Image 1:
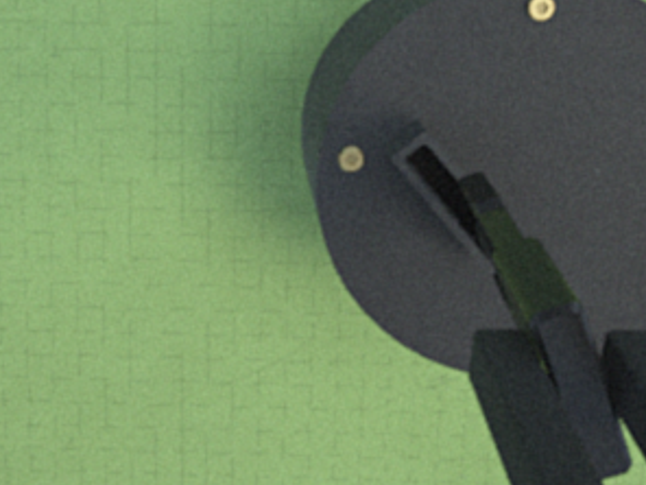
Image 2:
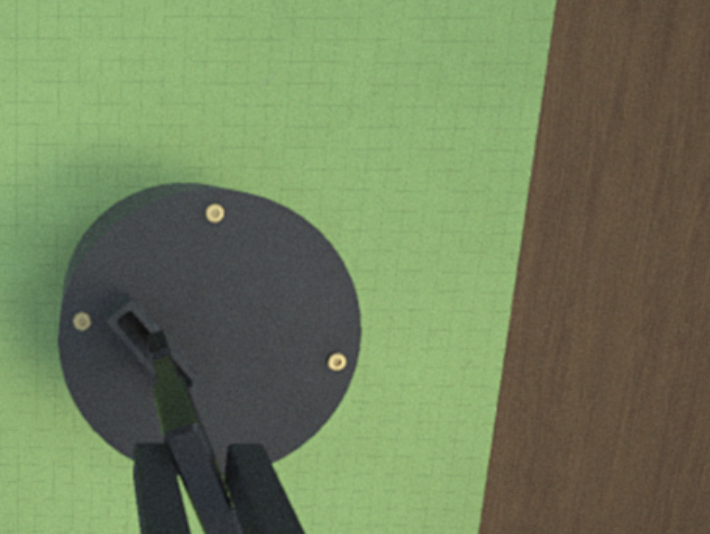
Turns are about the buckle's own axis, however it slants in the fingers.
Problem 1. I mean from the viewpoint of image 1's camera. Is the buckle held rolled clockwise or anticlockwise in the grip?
anticlockwise
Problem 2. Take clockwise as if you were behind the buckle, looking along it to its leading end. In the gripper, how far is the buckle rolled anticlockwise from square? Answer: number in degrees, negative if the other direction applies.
22
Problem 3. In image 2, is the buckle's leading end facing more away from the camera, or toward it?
away
